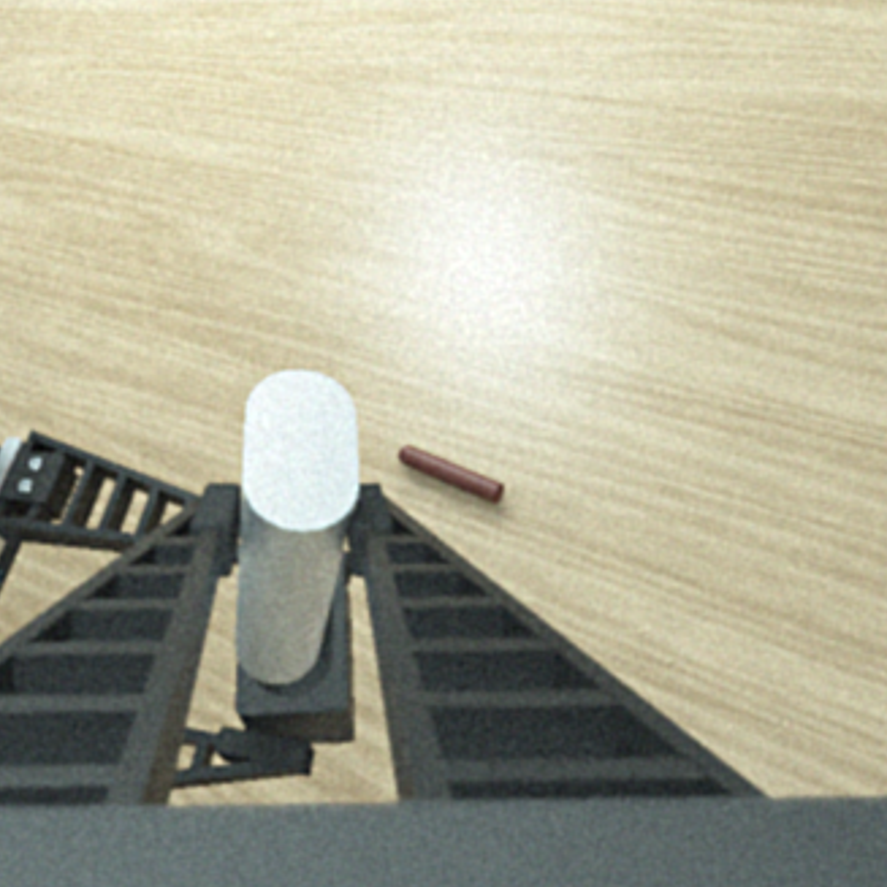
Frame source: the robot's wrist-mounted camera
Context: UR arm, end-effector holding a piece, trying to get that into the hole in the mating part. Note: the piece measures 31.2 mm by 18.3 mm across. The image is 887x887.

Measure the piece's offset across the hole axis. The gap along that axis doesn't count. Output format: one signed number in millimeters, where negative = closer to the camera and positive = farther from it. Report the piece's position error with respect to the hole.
-7.7

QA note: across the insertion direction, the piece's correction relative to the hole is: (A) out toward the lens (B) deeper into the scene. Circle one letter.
B

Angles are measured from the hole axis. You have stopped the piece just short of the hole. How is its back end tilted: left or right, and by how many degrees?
Right, 10.6°

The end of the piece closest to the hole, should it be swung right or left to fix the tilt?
It should be swung right.

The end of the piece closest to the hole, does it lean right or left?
It leans left.
